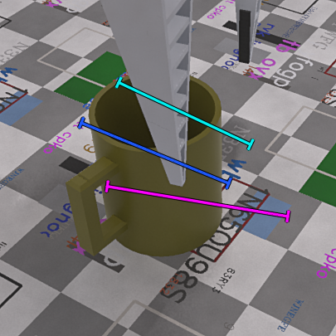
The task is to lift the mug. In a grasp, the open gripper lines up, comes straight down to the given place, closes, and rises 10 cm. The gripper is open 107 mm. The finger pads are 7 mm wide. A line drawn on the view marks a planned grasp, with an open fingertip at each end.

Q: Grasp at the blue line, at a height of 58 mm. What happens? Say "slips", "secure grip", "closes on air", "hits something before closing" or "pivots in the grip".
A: secure grip
